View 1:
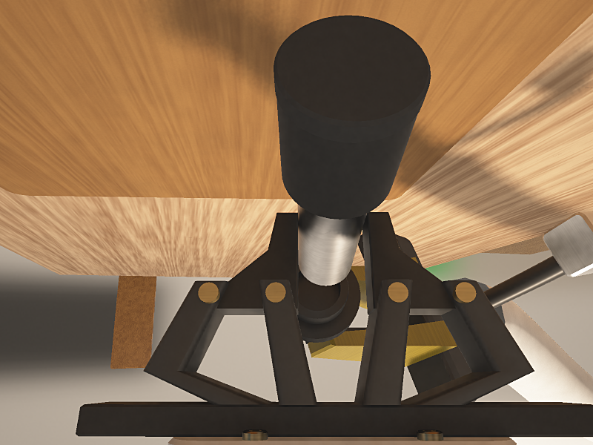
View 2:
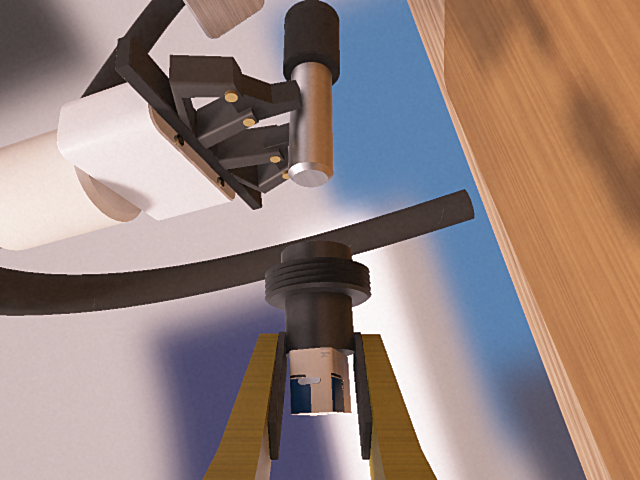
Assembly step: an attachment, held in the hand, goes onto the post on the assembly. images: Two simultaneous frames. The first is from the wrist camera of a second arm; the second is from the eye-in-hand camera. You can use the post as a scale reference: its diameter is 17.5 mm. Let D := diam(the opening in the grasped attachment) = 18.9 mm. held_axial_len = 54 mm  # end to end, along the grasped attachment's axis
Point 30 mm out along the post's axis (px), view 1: (320,292)
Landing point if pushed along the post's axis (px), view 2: (316,179)
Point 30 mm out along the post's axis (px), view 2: (309,252)
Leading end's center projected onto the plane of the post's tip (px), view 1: (320,256)

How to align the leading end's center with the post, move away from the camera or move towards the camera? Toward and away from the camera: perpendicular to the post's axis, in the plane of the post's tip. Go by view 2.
Towards

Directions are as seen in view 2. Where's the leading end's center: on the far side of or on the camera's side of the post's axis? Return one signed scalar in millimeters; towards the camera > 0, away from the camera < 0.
-1

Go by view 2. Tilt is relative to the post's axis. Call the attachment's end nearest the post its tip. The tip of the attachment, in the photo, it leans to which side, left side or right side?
left

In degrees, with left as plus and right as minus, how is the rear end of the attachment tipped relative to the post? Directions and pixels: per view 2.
-2°
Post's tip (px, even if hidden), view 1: (324,262)
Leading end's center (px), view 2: (316,253)

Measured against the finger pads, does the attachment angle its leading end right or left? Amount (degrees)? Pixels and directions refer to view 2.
2° left
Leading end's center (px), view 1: (316,287)
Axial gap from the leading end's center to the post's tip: 30 mm
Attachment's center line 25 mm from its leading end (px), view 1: (314,303)

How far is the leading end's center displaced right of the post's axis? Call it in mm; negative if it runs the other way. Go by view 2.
2

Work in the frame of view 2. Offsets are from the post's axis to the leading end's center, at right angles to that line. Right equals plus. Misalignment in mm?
2 mm

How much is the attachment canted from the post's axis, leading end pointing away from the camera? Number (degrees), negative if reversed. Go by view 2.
0
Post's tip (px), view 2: (310,178)
